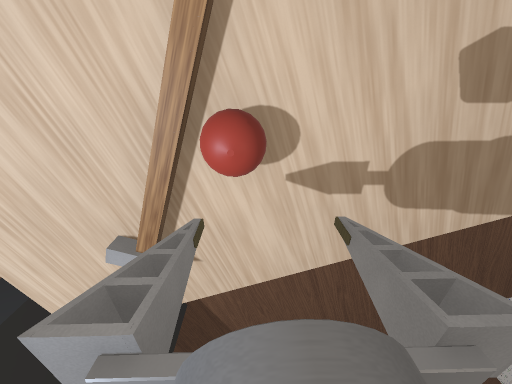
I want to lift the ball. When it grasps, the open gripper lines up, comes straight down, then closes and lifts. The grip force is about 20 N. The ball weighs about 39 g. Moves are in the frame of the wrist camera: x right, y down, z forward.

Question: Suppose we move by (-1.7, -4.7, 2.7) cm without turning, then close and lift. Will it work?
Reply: Yes

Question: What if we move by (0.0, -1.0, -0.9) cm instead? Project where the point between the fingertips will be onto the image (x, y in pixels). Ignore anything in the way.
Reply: (270, 205)

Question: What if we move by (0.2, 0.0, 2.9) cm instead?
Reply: (269, 215)

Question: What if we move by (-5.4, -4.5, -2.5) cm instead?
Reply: (163, 137)

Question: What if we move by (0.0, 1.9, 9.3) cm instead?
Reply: (263, 226)
